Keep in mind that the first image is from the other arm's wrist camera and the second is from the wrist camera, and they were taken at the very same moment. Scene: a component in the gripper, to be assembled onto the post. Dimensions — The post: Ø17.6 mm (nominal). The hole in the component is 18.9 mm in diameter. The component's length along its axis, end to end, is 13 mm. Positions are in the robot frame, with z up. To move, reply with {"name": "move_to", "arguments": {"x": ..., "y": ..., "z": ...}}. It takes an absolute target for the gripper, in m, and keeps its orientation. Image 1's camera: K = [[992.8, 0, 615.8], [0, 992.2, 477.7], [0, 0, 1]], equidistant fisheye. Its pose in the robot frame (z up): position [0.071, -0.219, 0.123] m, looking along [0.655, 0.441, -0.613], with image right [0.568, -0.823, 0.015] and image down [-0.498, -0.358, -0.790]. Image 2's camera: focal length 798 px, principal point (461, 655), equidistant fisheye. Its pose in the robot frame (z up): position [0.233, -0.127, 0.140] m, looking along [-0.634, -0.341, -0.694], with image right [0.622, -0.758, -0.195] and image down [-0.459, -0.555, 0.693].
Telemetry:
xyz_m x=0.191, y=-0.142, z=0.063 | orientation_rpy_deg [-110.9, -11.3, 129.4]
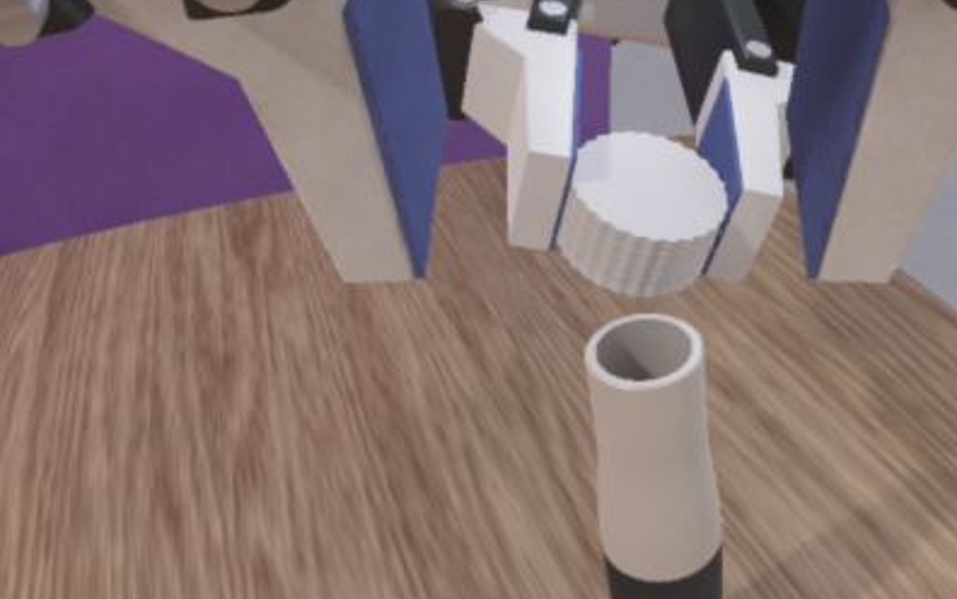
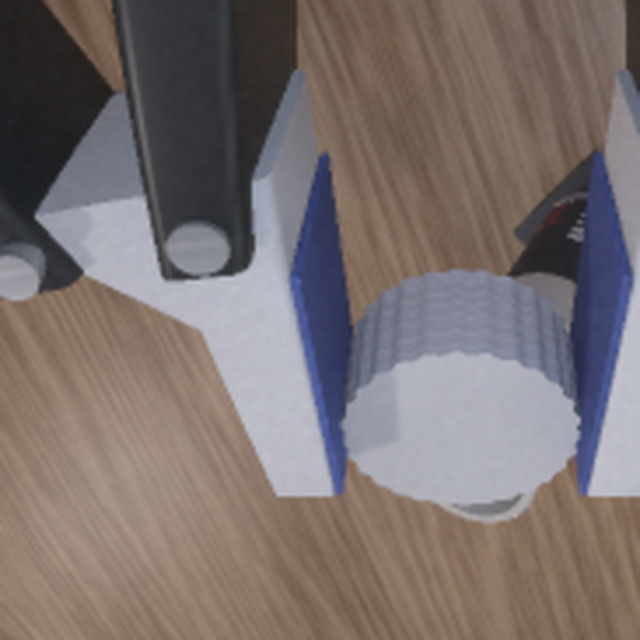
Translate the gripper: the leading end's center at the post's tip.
{"name": "move_to", "arguments": {"x": 0.174, "y": -0.156, "z": 0.055}}

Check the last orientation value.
[-110.9, -11.3, 129.4]

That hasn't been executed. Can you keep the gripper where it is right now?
{"name": "move_to", "arguments": {"x": 0.191, "y": -0.142, "z": 0.063}}
